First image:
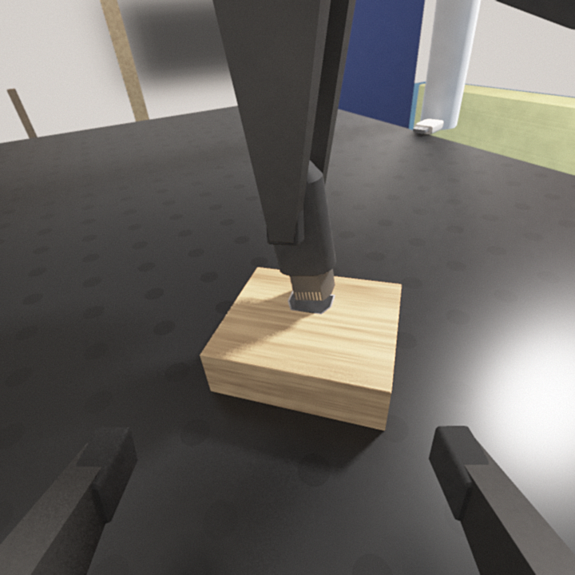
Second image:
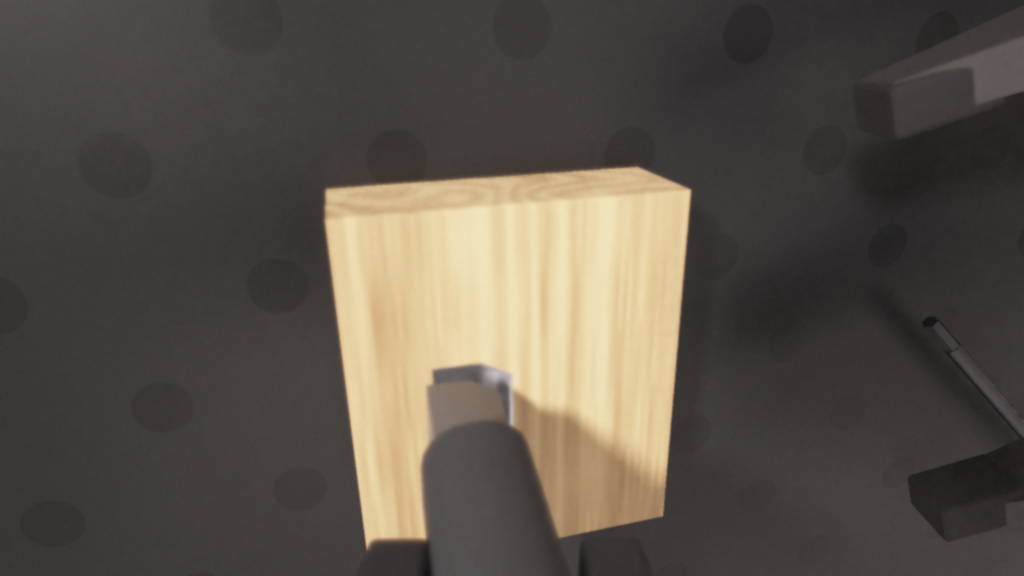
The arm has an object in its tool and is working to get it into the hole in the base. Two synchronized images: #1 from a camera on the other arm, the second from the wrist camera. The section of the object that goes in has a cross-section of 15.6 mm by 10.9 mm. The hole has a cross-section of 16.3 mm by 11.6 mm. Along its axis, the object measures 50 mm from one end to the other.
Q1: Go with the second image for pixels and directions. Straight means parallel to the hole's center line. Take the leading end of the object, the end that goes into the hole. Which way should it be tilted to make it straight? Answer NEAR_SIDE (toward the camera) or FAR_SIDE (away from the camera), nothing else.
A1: FAR_SIDE
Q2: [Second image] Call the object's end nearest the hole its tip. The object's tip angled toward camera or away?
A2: toward
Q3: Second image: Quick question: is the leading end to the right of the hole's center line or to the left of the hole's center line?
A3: left
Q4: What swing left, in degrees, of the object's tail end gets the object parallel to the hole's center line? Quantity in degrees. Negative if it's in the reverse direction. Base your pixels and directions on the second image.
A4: -5
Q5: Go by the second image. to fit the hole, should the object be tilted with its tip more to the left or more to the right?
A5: left
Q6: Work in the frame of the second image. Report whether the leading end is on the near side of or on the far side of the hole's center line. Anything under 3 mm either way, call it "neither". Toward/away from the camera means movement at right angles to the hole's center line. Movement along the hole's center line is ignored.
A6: neither
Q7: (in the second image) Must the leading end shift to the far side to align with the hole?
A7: yes
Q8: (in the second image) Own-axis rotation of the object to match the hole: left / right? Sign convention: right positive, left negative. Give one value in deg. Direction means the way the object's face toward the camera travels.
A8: -1
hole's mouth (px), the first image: [310, 301]
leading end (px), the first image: [312, 292]
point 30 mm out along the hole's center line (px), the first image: [307, 233]
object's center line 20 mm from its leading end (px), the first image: [303, 246]
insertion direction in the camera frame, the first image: [0.07, 0.80, 0.60]
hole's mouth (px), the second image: [474, 412]
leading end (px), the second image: [462, 420]
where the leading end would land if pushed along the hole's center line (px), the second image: [459, 411]
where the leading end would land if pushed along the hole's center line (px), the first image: [313, 298]
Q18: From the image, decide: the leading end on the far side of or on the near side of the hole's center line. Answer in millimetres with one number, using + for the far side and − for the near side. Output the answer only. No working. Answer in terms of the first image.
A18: 2.2
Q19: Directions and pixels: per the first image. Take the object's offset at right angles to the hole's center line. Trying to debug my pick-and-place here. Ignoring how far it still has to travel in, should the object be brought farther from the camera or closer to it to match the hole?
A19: Closer
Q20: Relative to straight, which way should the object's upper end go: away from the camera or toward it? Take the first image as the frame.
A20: Its upper end should go toward the camera.
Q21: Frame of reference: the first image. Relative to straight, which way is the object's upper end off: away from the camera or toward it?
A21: Its upper end is off away from the camera.
